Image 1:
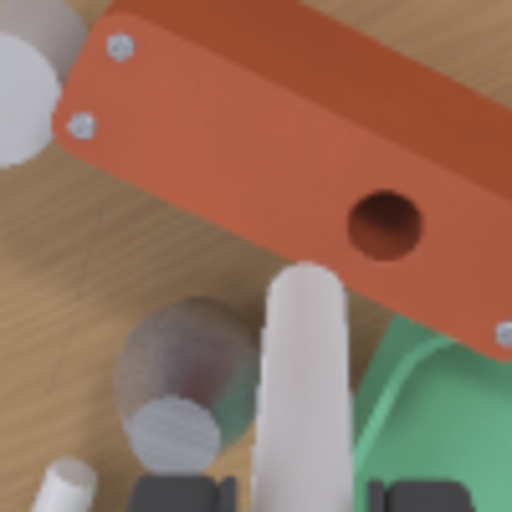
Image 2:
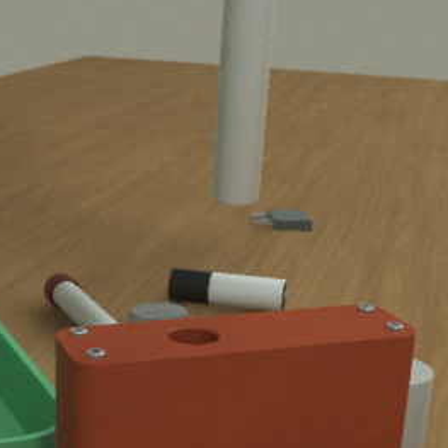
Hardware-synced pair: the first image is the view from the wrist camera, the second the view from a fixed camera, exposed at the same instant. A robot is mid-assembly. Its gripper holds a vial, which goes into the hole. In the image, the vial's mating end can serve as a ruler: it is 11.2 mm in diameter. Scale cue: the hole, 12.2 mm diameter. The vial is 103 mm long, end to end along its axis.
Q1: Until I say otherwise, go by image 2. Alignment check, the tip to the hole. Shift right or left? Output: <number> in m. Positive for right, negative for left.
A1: -0.0082
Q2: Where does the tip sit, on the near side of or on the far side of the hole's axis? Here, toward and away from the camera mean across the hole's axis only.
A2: far side
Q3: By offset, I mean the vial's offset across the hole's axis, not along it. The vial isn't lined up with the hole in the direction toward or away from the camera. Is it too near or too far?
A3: Too far
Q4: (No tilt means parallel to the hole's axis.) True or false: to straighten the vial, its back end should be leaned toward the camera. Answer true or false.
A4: false
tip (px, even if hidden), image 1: (306, 298)
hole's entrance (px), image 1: (385, 228)
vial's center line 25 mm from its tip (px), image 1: (305, 367)
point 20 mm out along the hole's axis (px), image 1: (384, 276)
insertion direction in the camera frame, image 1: [0.01, -0.44, 0.90]
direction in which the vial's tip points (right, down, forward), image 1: [-0.03, -0.39, 0.92]
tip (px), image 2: (234, 200)
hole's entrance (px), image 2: (193, 335)
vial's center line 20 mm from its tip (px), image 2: (240, 115)
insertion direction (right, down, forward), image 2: [-0.04, 0.93, 0.36]
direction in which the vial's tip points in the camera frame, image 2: [-0.05, 0.91, 0.42]
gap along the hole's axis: 0.0316 m
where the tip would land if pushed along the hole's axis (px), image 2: (227, 326)
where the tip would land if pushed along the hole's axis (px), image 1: (316, 219)
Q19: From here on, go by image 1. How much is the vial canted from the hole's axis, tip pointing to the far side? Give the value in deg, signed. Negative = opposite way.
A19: 3
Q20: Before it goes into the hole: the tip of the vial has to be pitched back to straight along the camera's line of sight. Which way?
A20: Toward the lens
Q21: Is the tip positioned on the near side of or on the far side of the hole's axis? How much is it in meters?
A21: 0.0006 m to the near side
